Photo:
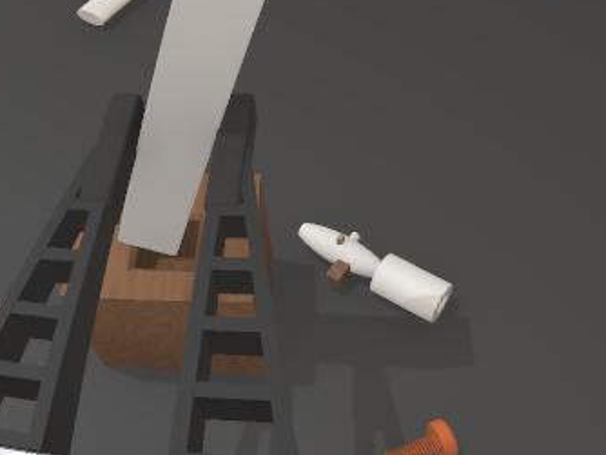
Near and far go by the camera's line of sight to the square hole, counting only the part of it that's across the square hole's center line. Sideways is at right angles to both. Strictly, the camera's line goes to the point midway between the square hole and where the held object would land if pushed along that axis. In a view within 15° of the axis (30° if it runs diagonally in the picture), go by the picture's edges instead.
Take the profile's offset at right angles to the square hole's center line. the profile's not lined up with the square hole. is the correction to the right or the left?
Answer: to the right
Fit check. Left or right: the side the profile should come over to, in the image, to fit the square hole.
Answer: Right
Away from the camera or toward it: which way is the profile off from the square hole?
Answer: away
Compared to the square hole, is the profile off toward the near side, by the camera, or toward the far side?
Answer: Toward the far side, 1 mm.
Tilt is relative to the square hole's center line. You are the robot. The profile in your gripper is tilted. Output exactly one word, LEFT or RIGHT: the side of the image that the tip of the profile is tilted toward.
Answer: LEFT
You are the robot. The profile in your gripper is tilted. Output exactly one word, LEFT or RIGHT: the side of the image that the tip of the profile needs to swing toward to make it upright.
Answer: RIGHT
